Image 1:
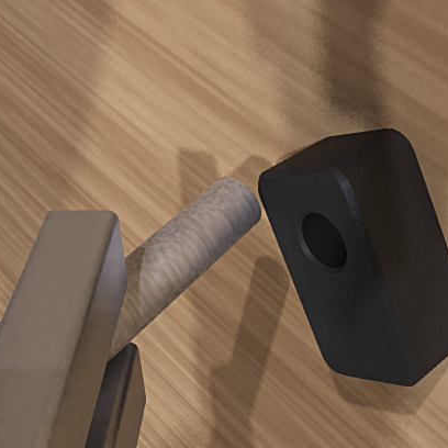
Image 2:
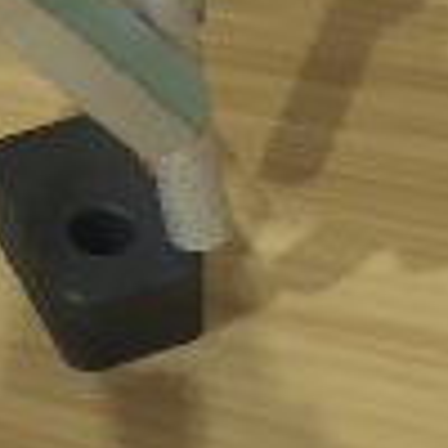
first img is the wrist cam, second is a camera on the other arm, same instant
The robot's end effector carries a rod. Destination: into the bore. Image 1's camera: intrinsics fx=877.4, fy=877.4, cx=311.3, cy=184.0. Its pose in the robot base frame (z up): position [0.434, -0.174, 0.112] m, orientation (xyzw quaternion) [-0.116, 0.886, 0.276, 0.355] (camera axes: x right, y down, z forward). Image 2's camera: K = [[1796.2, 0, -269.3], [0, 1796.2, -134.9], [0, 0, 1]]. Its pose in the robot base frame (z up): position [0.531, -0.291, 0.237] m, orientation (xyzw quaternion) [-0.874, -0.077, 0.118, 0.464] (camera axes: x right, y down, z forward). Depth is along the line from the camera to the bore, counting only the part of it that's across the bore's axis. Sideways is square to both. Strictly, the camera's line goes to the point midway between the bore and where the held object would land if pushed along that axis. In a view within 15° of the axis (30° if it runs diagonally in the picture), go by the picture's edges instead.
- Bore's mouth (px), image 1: [321, 242]
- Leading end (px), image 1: [238, 201]
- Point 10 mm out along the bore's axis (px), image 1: [277, 271]
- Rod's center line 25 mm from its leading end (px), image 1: [134, 293]
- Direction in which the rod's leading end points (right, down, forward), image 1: [0.57, -0.54, 0.62]
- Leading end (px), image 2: [200, 230]
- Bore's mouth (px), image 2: [101, 229]
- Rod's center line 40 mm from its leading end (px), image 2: [158, 9]
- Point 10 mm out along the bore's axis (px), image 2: [99, 182]
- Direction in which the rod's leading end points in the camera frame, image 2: [0.26, 0.87, 0.41]
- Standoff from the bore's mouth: 4.4 mm
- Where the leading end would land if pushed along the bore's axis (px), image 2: [199, 250]
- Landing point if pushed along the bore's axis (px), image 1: [257, 190]
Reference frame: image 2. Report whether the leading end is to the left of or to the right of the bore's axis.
Right
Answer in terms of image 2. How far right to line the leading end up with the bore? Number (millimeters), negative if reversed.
-14.9
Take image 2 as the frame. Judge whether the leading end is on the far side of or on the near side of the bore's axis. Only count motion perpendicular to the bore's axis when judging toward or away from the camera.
Near side
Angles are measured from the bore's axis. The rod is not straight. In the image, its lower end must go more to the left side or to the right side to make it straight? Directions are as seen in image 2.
left
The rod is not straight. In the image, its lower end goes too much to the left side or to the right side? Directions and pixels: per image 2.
right
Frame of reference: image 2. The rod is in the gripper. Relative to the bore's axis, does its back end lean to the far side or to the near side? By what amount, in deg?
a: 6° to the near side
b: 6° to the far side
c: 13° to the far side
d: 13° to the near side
b
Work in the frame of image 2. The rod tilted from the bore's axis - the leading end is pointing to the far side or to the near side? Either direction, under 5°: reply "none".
Near side
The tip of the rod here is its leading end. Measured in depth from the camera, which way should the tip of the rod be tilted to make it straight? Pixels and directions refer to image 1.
Toward the camera
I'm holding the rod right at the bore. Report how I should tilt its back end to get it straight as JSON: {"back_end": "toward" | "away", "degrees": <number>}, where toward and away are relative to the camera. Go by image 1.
{"back_end": "away", "degrees": 2}
